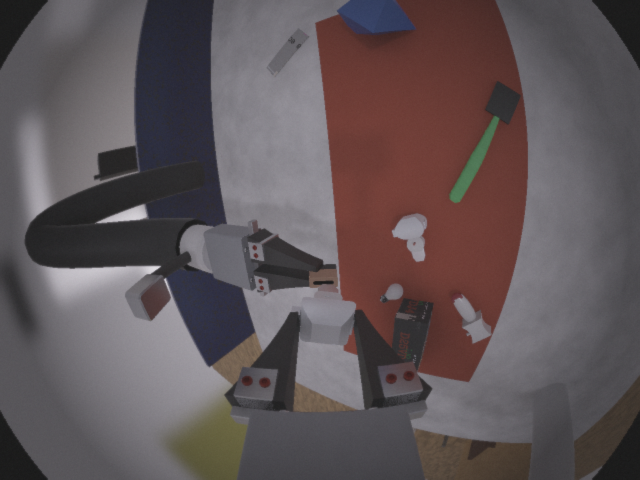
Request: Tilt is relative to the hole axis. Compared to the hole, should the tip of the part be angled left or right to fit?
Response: Left.
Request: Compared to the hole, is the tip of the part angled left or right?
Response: Right.
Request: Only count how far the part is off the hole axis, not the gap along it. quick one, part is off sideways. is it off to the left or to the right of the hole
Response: to the right
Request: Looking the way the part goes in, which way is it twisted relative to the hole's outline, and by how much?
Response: Clockwise, 7°
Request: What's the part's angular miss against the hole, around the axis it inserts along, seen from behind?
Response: 7 degrees clockwise
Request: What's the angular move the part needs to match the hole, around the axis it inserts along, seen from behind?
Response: 7 degrees counterclockwise
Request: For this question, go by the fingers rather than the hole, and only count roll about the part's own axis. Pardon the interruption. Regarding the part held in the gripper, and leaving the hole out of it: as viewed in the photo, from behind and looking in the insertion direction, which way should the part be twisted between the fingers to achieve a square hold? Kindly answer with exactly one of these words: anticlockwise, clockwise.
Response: anticlockwise
